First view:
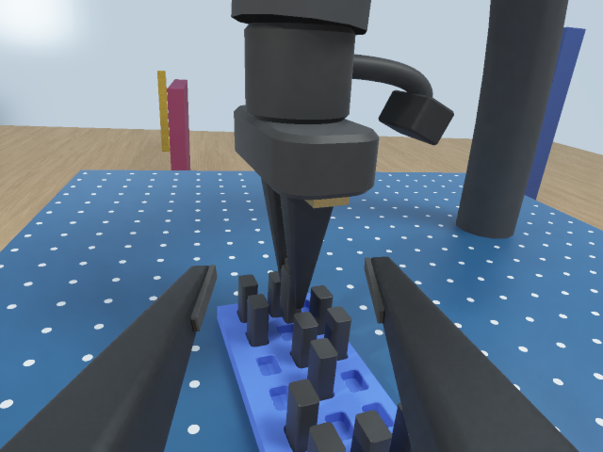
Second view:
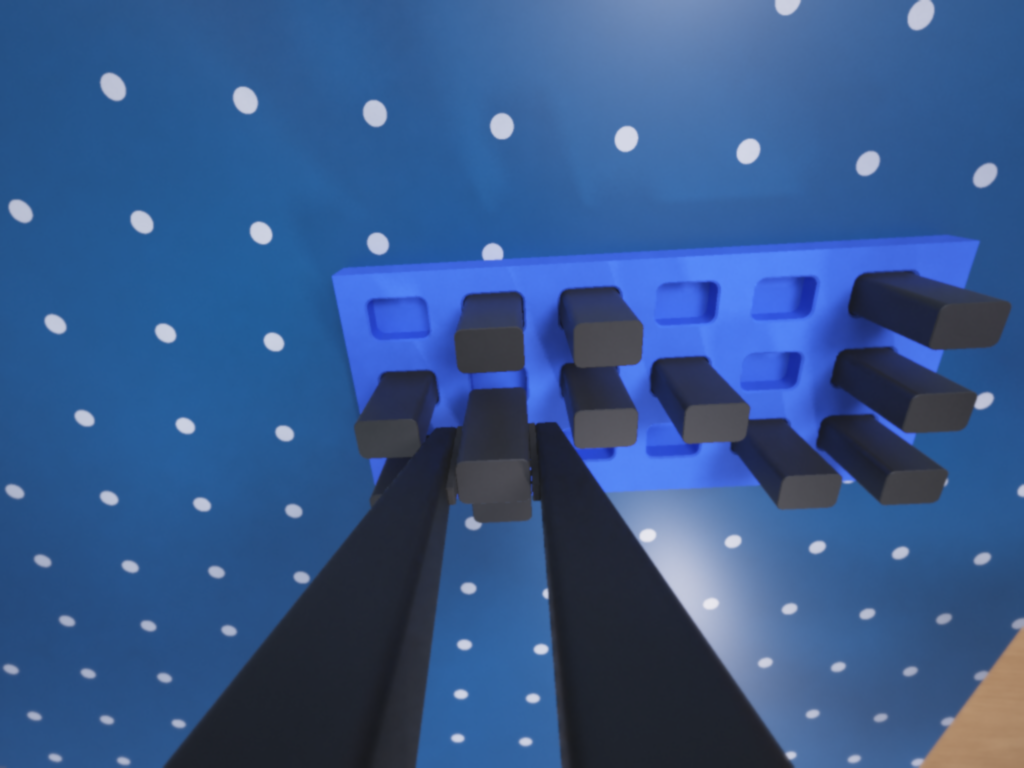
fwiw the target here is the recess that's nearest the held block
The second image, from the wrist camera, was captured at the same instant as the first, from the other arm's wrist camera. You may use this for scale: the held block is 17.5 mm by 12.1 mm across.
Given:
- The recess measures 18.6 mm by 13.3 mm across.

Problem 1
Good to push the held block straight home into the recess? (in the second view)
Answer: Yes. It's lined up and straight, so push it straight in.
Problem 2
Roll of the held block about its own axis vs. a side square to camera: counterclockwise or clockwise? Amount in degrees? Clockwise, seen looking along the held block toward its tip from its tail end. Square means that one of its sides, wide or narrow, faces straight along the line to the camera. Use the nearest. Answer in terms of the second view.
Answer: Counterclockwise, 7°
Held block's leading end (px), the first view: (289, 316)
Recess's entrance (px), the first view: (288, 332)
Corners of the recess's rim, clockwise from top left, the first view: (276, 326), (292, 323), (301, 338), (284, 341)
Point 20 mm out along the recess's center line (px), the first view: (290, 309)
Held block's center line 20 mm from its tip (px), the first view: (291, 292)
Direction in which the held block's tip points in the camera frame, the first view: [-0.07, 0.93, 0.37]
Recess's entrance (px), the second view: (498, 385)
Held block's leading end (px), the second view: (498, 405)
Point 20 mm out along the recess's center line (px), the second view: (497, 414)
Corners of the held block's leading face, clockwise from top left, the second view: (468, 389), (526, 386), (527, 421), (471, 424)
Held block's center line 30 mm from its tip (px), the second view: (495, 460)
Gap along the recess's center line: 14.2 mm
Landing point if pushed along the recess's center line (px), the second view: (499, 385)
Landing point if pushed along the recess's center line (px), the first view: (288, 332)
